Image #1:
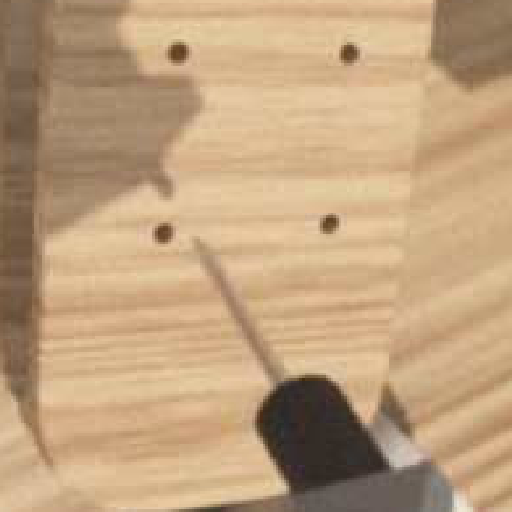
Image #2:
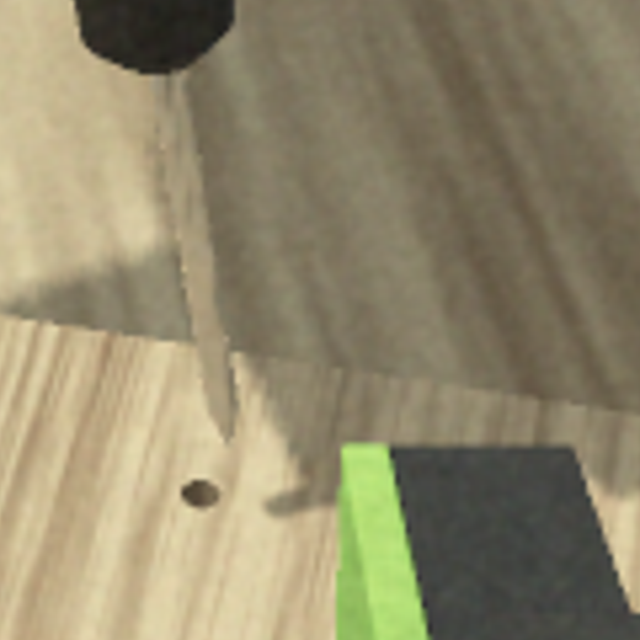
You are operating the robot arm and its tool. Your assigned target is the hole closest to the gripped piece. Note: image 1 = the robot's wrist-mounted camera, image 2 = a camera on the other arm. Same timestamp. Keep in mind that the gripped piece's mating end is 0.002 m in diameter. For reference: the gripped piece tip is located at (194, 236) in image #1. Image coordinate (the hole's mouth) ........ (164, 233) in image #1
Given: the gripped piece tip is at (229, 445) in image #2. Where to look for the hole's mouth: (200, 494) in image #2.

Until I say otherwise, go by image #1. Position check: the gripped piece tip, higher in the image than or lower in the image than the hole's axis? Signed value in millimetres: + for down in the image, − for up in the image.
-1.6
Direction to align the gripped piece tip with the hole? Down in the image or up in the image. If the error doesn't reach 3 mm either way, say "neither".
neither
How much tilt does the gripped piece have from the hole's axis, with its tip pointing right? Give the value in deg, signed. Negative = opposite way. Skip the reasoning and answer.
3
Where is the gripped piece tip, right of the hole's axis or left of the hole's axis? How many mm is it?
Right, 1.5 mm
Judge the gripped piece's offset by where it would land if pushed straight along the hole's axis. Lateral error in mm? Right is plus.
1.5 mm
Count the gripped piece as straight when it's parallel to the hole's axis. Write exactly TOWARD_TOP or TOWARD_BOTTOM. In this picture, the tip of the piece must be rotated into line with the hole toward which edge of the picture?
TOWARD_BOTTOM
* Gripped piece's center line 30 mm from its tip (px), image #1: (293, 402)
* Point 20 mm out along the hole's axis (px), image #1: (230, 301)
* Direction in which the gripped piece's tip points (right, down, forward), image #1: [-0.41, -0.52, 0.75]
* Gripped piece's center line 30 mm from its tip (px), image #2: (161, 45)
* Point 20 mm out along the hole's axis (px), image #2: (215, 259)
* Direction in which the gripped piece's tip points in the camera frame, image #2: [0.15, 0.76, 0.63]
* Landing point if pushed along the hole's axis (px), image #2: (224, 512)
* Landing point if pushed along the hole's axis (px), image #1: (175, 218)
